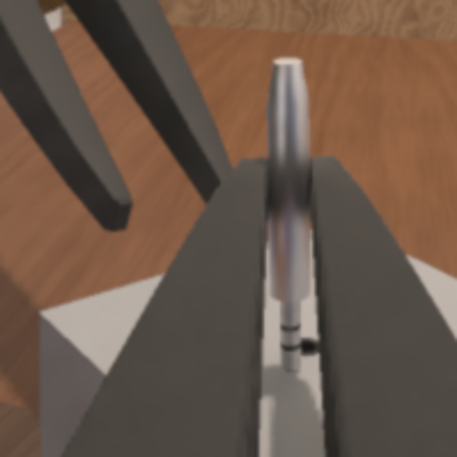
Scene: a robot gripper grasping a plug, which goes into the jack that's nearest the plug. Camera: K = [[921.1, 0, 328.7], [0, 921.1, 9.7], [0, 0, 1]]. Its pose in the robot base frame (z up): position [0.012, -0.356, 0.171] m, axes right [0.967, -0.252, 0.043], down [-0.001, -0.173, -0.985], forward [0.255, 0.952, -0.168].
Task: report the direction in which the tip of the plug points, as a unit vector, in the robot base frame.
[0.05, -0.01, -1.00]
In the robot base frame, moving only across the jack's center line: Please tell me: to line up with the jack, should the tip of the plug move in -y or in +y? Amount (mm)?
+y, 7 mm
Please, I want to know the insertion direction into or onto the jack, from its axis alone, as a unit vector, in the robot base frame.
[0.00, 0.00, -1.00]
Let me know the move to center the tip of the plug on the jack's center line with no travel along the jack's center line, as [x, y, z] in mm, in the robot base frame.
[4.0, 6.8, 0.0]
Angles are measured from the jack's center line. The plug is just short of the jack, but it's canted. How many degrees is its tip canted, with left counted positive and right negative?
-3°
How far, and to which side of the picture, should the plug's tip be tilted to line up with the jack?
3° to the left
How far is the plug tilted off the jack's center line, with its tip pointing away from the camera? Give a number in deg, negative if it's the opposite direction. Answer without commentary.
0
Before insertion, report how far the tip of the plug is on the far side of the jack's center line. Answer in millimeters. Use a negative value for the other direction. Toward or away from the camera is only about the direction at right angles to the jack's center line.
-8
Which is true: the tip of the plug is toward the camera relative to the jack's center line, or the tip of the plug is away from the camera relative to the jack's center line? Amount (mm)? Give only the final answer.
toward, 8 mm
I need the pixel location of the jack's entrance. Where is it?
[304, 346]
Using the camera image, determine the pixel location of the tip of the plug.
[290, 368]
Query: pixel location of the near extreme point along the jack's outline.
[304, 353]
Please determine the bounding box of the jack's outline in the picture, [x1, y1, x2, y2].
[293, 340, 316, 353]
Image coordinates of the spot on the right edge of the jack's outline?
[316, 347]
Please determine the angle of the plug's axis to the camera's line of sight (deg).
59 deg
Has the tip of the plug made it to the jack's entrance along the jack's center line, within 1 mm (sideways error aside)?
yes
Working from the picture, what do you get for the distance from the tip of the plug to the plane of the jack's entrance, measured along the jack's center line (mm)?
0 mm
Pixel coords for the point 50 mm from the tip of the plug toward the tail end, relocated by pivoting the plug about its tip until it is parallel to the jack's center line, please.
[302, 86]
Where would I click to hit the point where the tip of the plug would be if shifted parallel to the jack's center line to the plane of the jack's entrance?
[290, 369]
